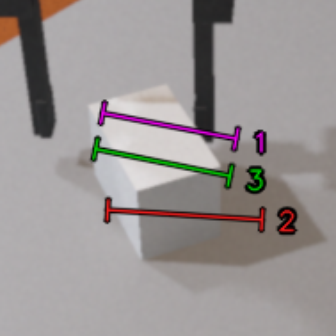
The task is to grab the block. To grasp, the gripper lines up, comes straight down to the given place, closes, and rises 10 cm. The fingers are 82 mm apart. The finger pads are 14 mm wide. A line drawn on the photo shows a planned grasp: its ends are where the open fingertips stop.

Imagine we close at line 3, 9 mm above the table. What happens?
It slips out as the fingers close.
